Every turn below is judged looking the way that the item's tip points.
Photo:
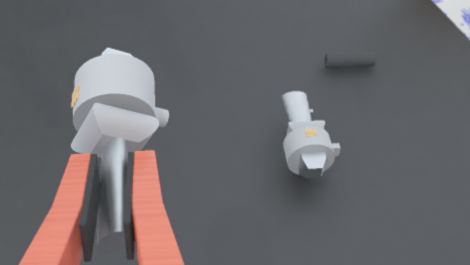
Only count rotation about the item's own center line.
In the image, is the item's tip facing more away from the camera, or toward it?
away

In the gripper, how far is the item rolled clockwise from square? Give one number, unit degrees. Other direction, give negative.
26.7
